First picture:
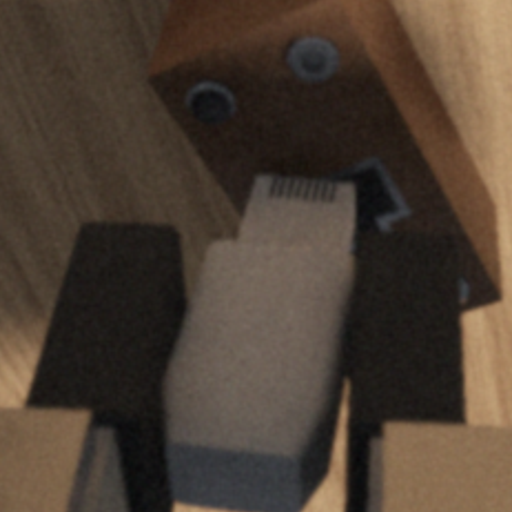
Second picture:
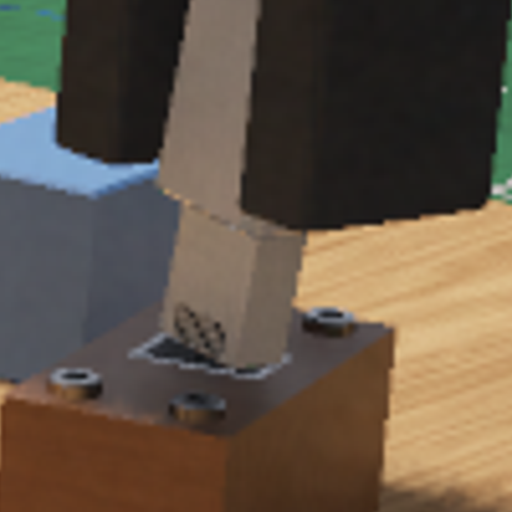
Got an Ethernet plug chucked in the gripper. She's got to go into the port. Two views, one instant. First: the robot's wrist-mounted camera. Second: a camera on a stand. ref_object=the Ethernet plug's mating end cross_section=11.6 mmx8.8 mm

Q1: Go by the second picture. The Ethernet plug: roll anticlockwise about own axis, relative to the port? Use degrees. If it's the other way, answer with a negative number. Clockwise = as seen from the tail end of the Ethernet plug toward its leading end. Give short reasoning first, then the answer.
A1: Across its leading end, its midline runs from (187, 352) to (253, 344)
Matched to the port, that would run from (204, 358) to (236, 337)
So it's rolled about 28° clockwise
=> -28
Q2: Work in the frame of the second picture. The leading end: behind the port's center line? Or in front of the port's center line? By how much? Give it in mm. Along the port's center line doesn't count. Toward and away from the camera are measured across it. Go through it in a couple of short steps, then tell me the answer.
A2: The second picture: leading end at (220, 348), port at (209, 356)
The first picture: leading end at (306, 200), port at (341, 205)
Let g be the gap along the axis, d the offset away from the second picture's camera, and s the offset to the right in the second picture
s ≈ 1.0 mm
In the second picture it looks 1.0 mm out along the axis: 0.96 g + 0.28 d = 1.0
In the first picture it looks -4.2 mm across the axis (right is positive): 0.78 d - 0.63 s = -4.2
Solving: g = 2.4 mm, d = -4.6 mm
=> in front, 4.6 mm
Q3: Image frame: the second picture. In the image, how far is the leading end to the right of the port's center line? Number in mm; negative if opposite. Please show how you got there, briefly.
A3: Leading end at (220, 348), port at (209, 356)
Gap along the axis ≈ 2.4 mm
Pushed straight in, it lands at (218, 370)
Its miss has a component of 10.2 px to the right
Scale that way ≈ 9.92 px/mm
Offset = 10.2 / 9.92 = 1.0 mm
=> +1.0
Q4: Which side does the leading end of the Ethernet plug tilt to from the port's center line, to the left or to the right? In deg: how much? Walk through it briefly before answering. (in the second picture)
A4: Leading end at (220, 348)
10 mm back along its center line: (238, 255)
If it were straight, that would be at (229, 253)
The difference has a component of 9.4 px to the right
At about 10.03 px/mm, that's 9.4 / 10.03 = 0.9 mm
Its tail end leans asin(0.9 / 10) = 5° that way, so its leading end points to the left
=> left, 5 degrees
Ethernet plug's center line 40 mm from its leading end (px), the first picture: (239, 462)
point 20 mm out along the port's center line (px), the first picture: (332, 315)
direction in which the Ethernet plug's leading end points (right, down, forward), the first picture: [0.15, -0.69, 0.71]
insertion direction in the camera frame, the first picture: [0.06, -0.66, 0.74]
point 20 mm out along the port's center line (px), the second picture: (226, 168)
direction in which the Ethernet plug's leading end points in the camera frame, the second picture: [-0.11, 0.91, 0.40]
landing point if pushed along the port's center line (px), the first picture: (308, 188)
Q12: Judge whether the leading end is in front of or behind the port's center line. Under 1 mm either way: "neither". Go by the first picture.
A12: in front
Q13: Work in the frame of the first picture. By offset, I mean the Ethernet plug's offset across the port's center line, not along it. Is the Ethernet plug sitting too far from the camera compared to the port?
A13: No
